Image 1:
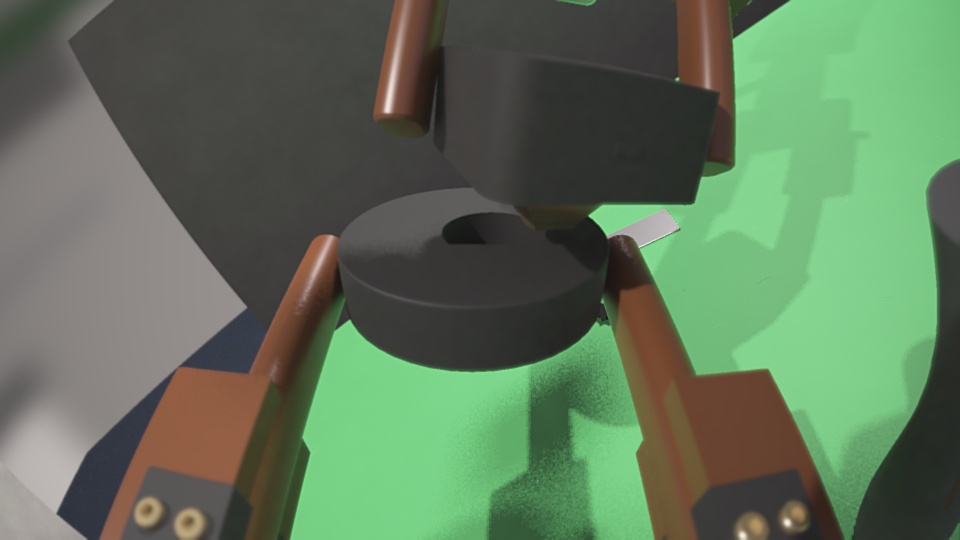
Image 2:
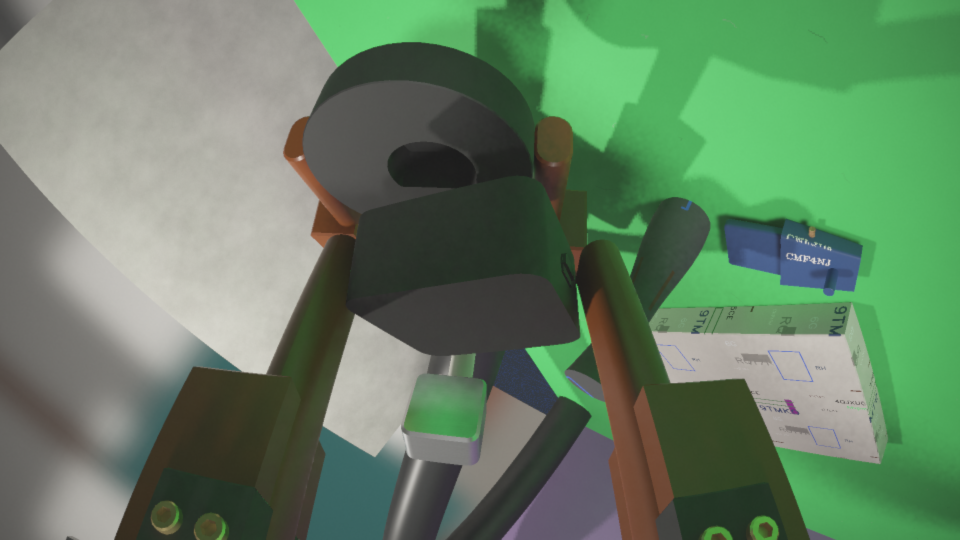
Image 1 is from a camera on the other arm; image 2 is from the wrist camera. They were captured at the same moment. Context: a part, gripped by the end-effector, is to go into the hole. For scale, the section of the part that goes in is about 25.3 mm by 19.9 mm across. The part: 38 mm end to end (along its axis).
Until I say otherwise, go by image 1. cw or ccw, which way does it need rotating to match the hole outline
cw
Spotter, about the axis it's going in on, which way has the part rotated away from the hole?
Counterclockwise
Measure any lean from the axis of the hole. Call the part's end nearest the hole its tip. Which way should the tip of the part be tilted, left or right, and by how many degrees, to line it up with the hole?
Right, 5 degrees
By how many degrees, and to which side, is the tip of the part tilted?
5° to the left
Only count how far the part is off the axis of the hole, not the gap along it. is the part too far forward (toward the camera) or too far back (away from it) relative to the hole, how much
too far forward, 5 mm
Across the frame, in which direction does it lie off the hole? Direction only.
right
